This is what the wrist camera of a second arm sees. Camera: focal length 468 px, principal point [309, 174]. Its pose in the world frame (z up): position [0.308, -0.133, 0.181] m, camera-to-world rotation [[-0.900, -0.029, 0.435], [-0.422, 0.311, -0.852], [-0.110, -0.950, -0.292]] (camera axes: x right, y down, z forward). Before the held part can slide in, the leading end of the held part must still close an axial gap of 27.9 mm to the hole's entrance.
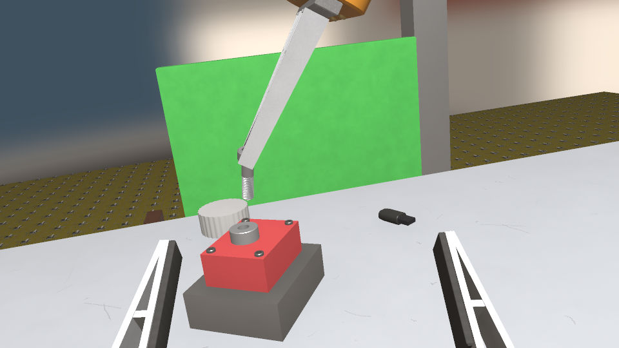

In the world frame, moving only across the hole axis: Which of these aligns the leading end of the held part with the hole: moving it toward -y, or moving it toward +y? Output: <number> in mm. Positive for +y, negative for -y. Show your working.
Move to the right ≈ -6.3 mm, along [-0.81, -0.59, 0.00]
Move further from the camera ≈ 18.1 mm, along [0.59, -0.81, 0.00]
y: -6.3 × -0.59 + 18.1 × -0.81 = -10.9 mm
Answer: -10.9
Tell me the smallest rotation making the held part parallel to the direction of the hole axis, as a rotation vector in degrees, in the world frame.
[9, 14, 0]
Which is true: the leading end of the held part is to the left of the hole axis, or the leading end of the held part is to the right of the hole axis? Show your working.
Leading end at [247, 197], hole at [243, 227]
Gap along the axis ≈ 27.9 mm
Pushed straight in, it lands at [254, 235]
Its miss has a component of 9.2 px to the right
Scale that way ≈ 1.45 px/mm
Offset = 9.2 / 1.45 = 6.3 mm
Answer: Right
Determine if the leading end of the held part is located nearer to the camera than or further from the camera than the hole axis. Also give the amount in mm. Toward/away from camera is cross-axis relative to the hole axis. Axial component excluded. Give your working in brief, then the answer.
Leading end at [247, 197], hole at [243, 227]
Gap along the axis ≈ 27.9 mm
Pushed straight in, it lands at [254, 235]
Its miss has a component of 10.1 px nearer to the camera
Scale that way ≈ 0.56 px/mm
Offset = 10.1 / 0.56 = 18.0 mm
Answer: 18.0 mm nearer
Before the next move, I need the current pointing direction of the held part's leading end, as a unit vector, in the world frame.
[0.25, -0.15, -0.96]
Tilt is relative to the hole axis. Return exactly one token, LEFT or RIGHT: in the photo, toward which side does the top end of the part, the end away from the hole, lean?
RIGHT
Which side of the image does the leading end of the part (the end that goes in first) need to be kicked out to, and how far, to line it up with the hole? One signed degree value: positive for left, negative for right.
-7°
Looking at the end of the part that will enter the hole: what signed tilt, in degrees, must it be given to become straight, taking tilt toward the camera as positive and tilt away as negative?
15°
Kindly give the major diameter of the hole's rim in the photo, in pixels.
12
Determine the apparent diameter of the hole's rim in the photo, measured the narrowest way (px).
4
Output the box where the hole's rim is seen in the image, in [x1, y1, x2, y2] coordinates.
[237, 224, 249, 229]
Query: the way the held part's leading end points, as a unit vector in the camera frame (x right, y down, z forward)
[-0.05, 0.86, 0.51]
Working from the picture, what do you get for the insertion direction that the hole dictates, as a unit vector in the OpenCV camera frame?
[0.11, 0.95, 0.29]
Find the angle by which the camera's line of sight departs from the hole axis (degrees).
68
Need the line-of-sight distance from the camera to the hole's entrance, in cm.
34.0 cm
